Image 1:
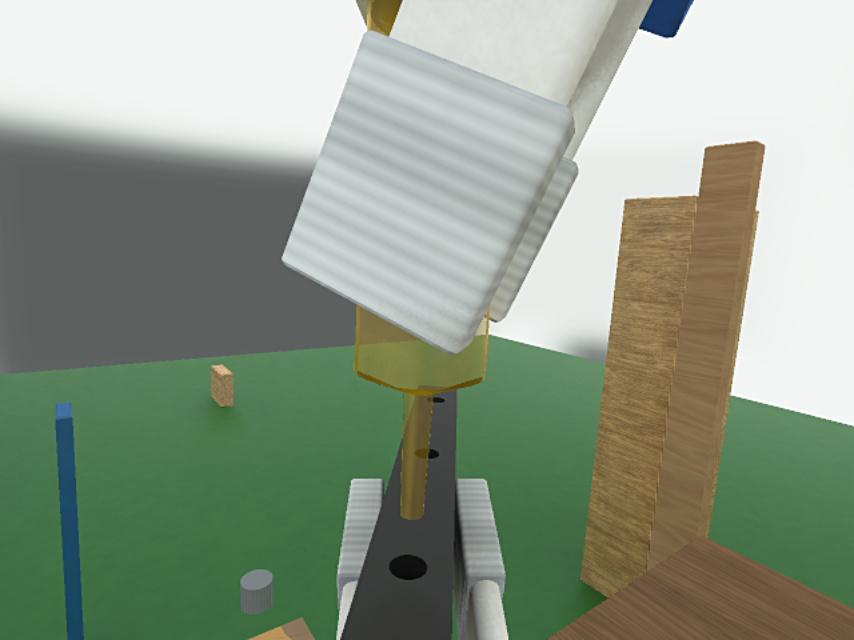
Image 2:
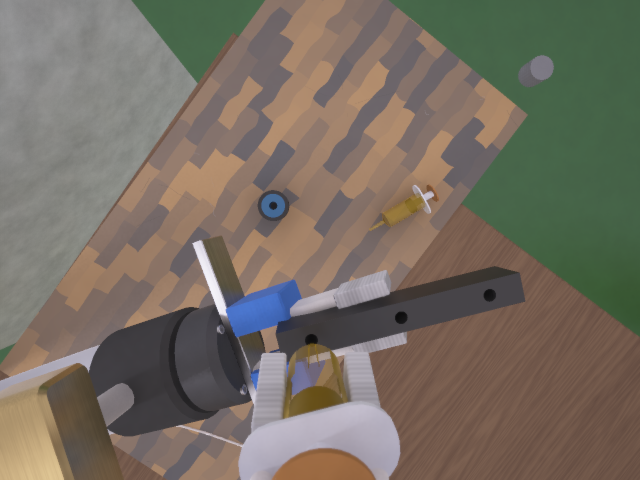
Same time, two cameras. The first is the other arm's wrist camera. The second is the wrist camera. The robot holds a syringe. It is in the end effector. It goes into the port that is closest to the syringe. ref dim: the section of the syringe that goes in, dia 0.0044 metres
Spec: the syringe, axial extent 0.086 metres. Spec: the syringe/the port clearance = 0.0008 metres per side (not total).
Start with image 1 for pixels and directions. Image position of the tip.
(411, 513)

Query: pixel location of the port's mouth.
(408, 566)

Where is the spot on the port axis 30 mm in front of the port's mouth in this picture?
(418, 378)

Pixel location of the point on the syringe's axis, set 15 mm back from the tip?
(417, 419)

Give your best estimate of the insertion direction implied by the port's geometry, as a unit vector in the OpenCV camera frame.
[-0.06, 0.99, 0.15]

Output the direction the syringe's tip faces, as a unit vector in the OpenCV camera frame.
[-0.06, 0.99, 0.15]

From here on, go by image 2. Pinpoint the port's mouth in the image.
(311, 340)

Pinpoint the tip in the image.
(312, 347)

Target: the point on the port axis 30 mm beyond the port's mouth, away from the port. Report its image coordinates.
(313, 367)

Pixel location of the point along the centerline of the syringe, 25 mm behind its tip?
(314, 372)

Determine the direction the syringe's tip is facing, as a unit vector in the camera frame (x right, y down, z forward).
[-0.05, -0.06, 1.00]

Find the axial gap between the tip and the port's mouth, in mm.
8.8 mm

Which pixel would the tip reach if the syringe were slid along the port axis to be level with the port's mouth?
(311, 340)

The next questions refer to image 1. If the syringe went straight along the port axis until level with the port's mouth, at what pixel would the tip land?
(408, 566)
